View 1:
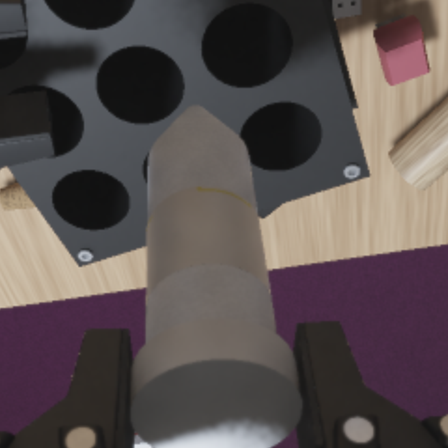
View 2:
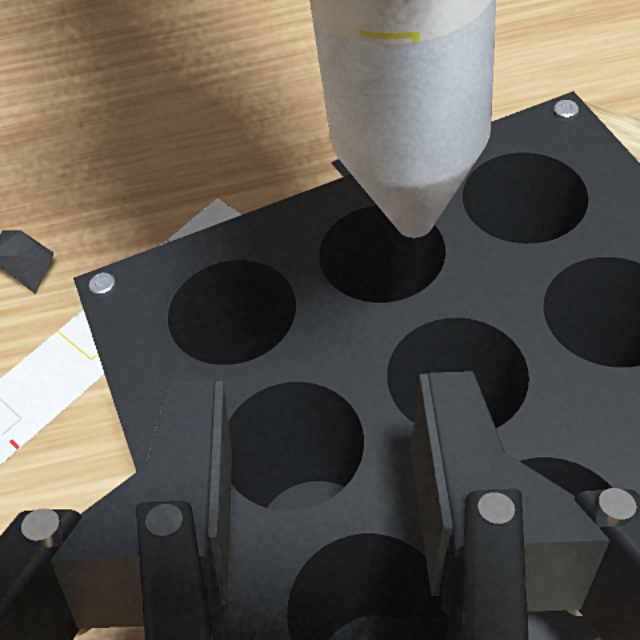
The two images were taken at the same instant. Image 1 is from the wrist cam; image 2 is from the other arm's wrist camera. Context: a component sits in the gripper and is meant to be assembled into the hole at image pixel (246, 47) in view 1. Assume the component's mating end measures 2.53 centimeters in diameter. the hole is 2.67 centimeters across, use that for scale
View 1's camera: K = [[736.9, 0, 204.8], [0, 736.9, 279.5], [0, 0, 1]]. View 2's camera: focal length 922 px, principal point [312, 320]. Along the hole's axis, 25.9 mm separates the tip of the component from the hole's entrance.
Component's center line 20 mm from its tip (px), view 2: [410, 140]
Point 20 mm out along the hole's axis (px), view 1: [252, 83]
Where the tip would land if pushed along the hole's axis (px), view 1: [192, 66]
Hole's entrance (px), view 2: [381, 251]
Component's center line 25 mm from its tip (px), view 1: [199, 169]
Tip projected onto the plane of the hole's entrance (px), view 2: [416, 310]
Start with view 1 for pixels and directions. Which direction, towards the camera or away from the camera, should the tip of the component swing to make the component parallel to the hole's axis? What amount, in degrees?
1 deg towards
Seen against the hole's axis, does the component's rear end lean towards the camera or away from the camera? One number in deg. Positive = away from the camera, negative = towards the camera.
-1
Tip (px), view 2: [414, 224]
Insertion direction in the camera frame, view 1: [-0.04, -0.71, 0.70]
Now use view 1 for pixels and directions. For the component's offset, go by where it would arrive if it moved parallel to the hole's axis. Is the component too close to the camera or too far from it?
Too far
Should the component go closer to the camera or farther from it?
Closer
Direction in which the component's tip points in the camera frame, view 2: [0.13, 0.59, 0.80]
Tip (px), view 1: [195, 115]
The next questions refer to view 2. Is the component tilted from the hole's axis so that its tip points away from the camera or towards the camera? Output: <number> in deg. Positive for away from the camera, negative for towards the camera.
-1
